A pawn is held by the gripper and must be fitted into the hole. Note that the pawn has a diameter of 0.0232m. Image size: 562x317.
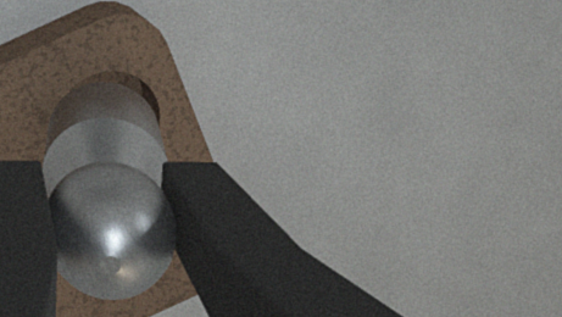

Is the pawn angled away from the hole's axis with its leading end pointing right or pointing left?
right
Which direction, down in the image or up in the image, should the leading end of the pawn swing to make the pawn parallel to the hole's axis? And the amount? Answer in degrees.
up, 1°
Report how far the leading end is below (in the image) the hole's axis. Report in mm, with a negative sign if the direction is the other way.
-0.2
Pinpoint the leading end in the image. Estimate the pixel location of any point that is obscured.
(102, 133)
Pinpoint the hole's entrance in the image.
(108, 121)
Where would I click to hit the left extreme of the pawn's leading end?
(50, 130)
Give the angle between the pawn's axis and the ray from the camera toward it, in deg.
22°
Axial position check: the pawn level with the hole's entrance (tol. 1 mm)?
no
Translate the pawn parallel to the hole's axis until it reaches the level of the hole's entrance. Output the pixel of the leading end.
(95, 121)
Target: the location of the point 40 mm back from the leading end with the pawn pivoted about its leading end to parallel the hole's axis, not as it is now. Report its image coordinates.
(170, 237)
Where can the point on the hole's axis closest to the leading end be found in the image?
(117, 133)
